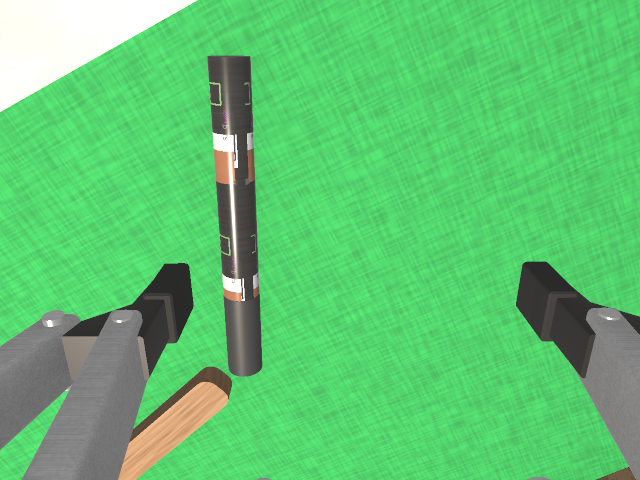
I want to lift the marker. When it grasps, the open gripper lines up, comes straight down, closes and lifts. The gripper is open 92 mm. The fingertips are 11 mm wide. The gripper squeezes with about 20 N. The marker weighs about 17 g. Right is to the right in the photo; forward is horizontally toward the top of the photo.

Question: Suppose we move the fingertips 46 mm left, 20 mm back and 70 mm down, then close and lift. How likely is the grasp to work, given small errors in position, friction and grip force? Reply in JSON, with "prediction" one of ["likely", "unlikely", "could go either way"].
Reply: {"prediction": "could go either way"}

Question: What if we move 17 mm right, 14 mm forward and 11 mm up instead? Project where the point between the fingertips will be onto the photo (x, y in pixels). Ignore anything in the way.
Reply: (428, 255)

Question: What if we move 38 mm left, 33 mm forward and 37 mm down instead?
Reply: (233, 141)

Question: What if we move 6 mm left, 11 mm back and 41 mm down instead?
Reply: (331, 260)

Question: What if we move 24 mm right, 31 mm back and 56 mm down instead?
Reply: (403, 290)
